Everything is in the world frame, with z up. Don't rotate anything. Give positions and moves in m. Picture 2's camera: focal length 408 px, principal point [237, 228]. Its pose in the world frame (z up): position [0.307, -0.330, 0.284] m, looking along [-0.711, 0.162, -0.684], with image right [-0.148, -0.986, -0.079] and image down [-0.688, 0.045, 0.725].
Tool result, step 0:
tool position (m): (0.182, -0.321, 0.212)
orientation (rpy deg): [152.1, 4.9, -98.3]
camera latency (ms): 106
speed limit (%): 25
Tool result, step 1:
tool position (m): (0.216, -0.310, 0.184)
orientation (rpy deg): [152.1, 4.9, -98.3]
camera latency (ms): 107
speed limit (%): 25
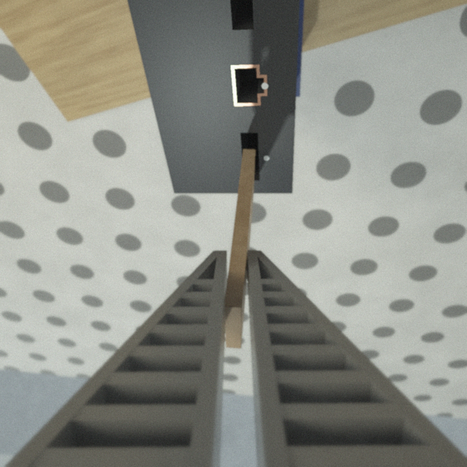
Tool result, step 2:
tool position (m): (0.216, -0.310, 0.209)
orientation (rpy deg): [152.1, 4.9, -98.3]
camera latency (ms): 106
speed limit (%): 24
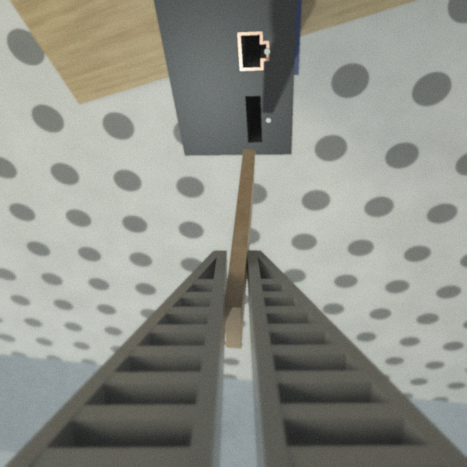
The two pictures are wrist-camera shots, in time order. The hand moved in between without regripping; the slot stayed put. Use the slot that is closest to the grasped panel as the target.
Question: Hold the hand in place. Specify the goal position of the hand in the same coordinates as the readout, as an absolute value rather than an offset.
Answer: (0.216, -0.310, 0.209)

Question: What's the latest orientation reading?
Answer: [152.1, 4.9, -98.3]
